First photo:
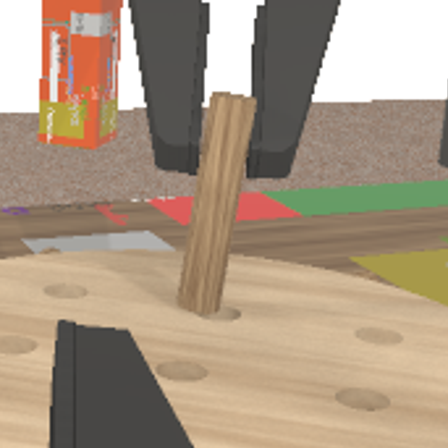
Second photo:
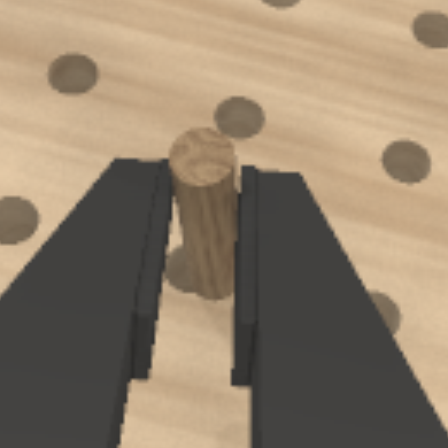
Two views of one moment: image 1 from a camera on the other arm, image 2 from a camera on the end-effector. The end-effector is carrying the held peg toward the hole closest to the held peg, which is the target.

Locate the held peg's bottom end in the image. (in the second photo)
(215, 276)
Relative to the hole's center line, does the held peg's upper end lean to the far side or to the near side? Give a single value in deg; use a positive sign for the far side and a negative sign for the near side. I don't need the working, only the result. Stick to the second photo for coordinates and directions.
-3
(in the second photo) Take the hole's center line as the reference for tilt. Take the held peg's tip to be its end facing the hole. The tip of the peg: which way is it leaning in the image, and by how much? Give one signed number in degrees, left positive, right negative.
-5°
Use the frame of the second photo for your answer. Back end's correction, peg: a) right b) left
a
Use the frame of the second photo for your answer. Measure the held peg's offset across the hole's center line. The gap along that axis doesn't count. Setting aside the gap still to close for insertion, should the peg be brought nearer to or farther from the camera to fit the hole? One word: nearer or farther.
farther
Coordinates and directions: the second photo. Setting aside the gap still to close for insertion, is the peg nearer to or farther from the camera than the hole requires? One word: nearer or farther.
nearer
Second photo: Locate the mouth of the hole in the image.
(191, 268)
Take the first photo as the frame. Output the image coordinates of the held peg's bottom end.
(197, 306)
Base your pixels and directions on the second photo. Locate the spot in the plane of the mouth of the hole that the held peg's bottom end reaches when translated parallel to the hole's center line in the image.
(215, 277)
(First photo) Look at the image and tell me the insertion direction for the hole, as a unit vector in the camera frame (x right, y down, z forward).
[-0.05, 0.92, 0.38]
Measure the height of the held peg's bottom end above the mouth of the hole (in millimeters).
0.5 mm
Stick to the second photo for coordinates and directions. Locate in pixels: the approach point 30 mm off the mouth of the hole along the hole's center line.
(197, 180)
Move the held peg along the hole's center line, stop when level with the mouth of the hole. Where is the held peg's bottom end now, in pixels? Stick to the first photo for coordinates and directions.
(197, 308)
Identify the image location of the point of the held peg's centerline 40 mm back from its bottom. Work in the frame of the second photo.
(202, 163)
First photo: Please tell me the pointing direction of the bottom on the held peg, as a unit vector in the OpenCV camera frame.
[-0.14, 0.93, 0.34]
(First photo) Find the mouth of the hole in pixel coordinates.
(217, 312)
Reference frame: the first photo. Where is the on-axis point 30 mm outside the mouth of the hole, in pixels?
(230, 165)
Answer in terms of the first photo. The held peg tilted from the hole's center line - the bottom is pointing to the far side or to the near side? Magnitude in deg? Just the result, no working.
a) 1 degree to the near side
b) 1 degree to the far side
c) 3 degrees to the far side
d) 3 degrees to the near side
d
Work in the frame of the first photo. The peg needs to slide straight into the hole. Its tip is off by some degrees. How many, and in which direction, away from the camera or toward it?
3 degrees, toward the camera.
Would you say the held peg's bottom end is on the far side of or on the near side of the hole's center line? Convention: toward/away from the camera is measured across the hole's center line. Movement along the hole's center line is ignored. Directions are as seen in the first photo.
Far side
